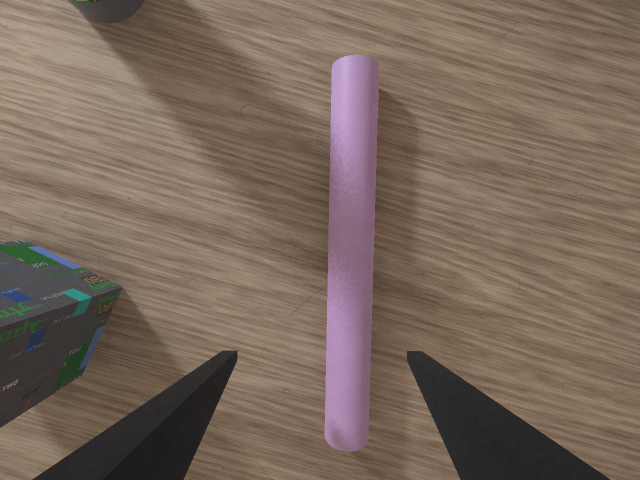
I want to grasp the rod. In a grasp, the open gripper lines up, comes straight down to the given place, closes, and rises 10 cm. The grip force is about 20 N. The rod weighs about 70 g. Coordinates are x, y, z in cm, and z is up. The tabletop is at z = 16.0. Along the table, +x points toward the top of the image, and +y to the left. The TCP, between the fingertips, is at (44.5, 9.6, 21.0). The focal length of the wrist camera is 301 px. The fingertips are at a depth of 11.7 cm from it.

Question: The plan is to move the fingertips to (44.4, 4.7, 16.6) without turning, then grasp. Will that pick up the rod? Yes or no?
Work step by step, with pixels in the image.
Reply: Open fingertips: (352, 320) and (477, 320)
Their height above the table: 0.6 cm
Way in: a finger hits the rod at (351, 335).
Answer: No
